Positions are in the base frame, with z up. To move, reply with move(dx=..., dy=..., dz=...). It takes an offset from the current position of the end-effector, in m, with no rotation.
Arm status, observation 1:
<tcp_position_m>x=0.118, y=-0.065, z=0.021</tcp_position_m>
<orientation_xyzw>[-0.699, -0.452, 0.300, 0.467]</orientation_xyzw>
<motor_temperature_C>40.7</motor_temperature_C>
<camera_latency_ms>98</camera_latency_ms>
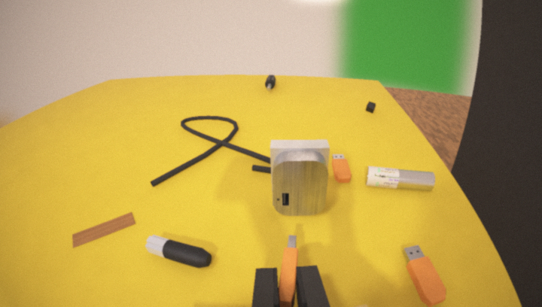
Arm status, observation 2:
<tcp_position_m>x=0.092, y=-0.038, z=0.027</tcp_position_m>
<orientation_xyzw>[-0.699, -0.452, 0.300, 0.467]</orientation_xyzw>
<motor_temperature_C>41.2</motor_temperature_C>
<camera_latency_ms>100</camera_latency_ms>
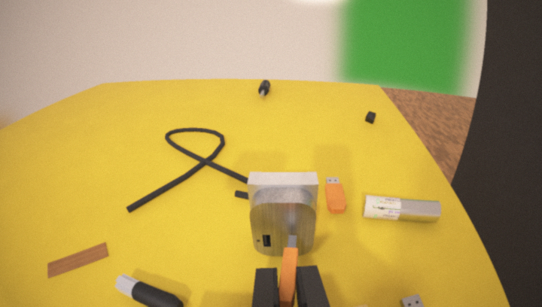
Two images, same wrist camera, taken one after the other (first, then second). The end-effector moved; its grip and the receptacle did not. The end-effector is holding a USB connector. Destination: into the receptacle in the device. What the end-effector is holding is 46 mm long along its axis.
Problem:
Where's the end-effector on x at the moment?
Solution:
0.092
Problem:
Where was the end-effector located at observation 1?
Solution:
x=0.118, y=-0.065, z=0.021
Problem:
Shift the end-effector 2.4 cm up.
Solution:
move(dx=0.000, dy=0.000, dz=0.024)
